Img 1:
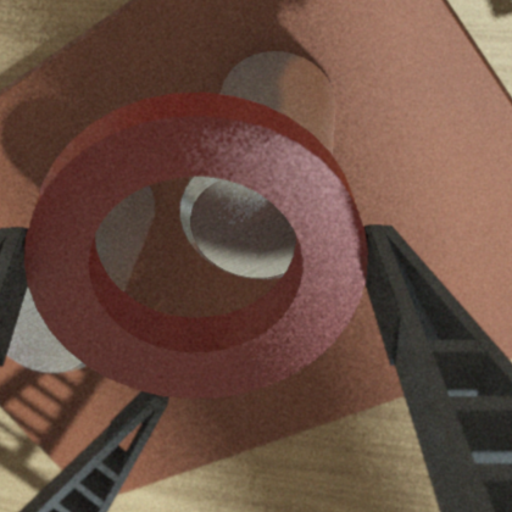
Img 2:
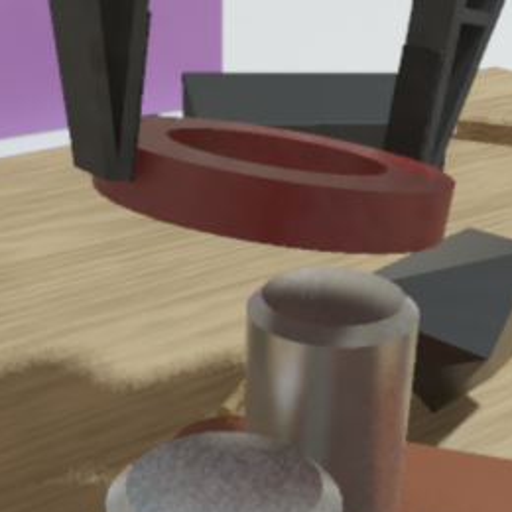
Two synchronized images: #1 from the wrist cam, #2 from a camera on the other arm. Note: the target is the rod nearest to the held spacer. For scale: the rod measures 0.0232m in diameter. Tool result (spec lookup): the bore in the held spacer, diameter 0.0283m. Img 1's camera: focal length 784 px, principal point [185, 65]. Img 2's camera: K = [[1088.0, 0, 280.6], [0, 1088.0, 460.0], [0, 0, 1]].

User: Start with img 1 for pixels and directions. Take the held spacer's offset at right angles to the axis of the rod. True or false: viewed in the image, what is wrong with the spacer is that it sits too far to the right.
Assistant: False
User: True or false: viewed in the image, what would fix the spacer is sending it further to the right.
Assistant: True
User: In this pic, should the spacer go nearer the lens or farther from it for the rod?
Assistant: Farther
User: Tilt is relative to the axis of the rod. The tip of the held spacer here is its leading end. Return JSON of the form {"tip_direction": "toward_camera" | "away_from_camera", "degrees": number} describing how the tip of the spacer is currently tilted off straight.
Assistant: {"tip_direction": "away_from_camera", "degrees": 5}
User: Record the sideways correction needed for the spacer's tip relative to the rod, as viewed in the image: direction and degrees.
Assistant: Right, 10°
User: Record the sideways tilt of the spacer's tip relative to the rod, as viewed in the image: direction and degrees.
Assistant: Left, 10°
